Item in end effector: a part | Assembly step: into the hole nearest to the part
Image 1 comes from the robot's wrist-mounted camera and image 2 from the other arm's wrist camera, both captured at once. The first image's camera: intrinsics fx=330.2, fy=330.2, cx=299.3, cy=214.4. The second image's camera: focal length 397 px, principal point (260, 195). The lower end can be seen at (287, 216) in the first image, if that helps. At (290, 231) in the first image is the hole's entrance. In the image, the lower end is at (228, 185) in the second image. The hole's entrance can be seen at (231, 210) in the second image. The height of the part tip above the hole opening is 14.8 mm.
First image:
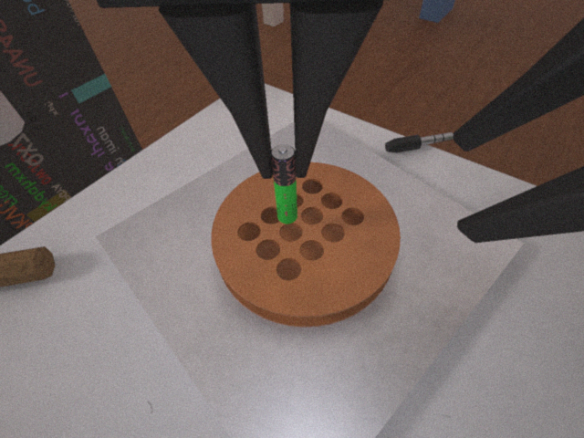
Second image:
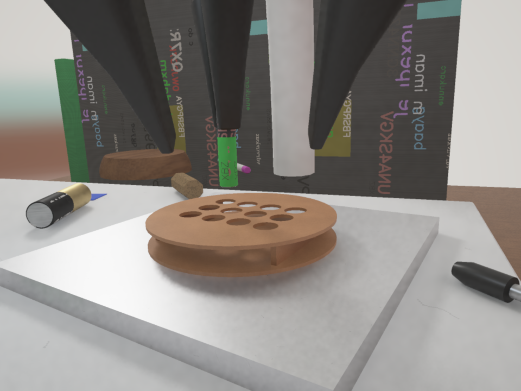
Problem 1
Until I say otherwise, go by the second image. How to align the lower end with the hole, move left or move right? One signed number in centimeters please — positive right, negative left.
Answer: 0.08
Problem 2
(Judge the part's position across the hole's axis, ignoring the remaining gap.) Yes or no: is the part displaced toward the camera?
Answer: No
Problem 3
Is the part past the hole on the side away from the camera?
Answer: Yes
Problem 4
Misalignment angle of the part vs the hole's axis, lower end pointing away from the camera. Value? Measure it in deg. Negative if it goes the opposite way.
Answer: 0.0
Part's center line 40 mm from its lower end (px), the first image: (283, 158)
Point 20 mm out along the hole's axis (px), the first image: (289, 209)
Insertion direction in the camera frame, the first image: [0.02, 0.62, 0.78]
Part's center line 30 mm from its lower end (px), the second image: (226, 133)
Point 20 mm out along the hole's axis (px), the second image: (229, 177)
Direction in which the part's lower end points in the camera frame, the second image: [0.03, 0.97, 0.23]
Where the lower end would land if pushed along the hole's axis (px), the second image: (230, 210)
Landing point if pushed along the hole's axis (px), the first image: (288, 232)
